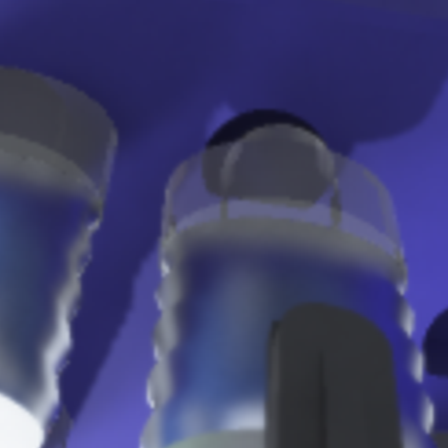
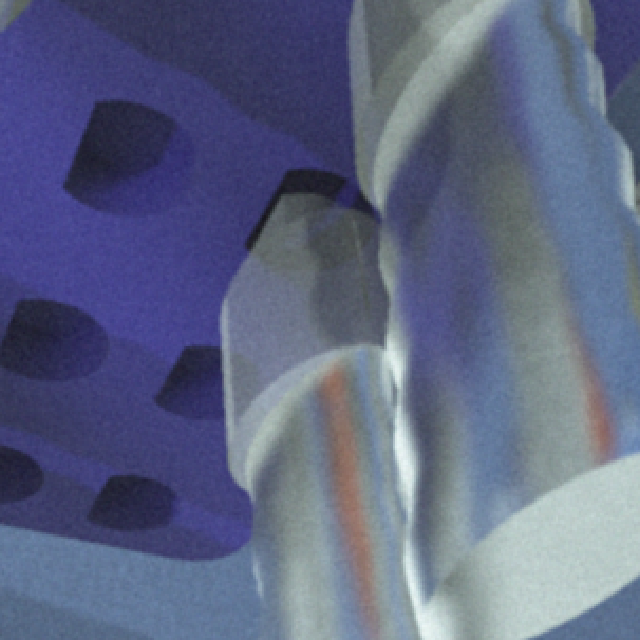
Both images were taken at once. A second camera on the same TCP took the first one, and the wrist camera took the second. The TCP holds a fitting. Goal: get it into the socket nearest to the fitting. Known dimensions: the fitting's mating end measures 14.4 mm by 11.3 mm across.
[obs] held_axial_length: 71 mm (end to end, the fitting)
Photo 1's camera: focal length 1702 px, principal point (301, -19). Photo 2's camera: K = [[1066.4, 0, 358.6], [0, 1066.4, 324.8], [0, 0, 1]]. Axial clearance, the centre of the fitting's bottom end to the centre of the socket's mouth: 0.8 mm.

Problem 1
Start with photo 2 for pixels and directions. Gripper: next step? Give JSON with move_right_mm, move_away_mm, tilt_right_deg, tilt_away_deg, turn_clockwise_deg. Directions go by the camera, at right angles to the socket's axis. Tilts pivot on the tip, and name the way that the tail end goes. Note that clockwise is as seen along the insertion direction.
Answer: {"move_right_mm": 1.1, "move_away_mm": -1.4, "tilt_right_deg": -5, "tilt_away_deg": -2, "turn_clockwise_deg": 1}
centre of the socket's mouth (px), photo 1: (266, 167)
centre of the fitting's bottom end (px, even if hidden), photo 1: (279, 175)
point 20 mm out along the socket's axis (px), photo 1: (264, 246)
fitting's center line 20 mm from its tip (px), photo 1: (282, 241)
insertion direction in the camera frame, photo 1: [-0.01, -0.36, 0.93]
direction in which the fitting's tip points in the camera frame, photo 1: [-0.03, -0.27, 0.96]
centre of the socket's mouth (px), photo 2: (305, 222)
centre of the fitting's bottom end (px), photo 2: (295, 236)
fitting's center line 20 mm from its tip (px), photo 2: (312, 371)
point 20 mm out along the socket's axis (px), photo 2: (307, 353)
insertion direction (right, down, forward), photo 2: [-0.05, -0.75, 0.66]
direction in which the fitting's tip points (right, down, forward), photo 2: [-0.12, -0.77, 0.63]
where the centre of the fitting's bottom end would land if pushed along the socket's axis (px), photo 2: (295, 231)
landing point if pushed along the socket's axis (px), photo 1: (279, 172)
